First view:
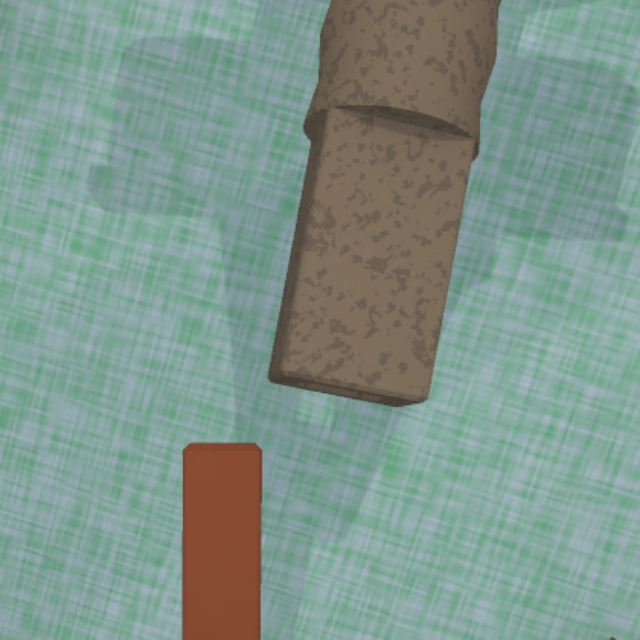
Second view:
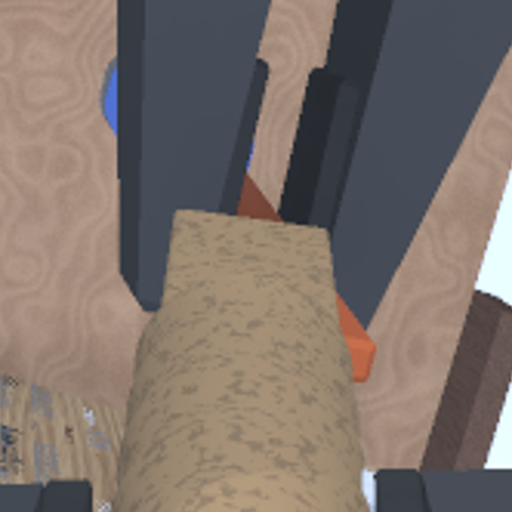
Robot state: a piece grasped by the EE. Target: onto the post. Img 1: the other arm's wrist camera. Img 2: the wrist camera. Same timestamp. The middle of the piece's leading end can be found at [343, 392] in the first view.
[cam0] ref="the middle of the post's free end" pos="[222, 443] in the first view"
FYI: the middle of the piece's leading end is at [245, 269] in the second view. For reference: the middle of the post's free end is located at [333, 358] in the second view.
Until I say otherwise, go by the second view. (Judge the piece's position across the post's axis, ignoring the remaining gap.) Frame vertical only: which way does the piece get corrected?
Toward the bottom
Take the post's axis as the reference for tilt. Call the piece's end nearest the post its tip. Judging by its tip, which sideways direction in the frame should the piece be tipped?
Left
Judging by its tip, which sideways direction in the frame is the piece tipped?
Right
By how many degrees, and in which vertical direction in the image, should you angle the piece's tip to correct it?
2° down
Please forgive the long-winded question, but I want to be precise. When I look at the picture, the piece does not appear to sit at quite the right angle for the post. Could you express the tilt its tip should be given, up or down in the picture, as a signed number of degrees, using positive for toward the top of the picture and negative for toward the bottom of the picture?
-2°
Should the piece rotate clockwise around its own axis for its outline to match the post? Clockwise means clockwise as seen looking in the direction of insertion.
yes
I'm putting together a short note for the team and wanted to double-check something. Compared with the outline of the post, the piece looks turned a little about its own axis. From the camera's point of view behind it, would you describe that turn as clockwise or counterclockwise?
Counterclockwise
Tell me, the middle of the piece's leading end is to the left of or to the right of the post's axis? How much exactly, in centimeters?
0.66 cm left
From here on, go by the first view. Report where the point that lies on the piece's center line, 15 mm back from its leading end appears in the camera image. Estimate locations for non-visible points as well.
[383, 174]
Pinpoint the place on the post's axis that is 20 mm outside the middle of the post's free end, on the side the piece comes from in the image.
[224, 167]
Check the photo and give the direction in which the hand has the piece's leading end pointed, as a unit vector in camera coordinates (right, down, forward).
[-0.18, 0.98, -0.01]
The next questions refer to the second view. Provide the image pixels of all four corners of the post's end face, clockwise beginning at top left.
[302, 337], [371, 351], [363, 378], [295, 365]
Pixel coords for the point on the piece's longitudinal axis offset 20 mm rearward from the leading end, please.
[243, 394]
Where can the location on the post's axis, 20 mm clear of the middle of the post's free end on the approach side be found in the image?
[415, 481]
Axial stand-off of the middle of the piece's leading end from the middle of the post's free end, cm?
0.37 cm
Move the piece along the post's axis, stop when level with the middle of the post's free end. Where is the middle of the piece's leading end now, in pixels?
[234, 252]
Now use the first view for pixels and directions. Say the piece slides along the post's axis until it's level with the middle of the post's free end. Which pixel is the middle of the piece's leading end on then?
[342, 447]
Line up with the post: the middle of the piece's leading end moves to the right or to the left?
left
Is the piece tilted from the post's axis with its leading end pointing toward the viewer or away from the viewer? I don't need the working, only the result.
toward
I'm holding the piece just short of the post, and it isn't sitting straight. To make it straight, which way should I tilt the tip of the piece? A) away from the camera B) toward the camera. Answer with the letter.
A
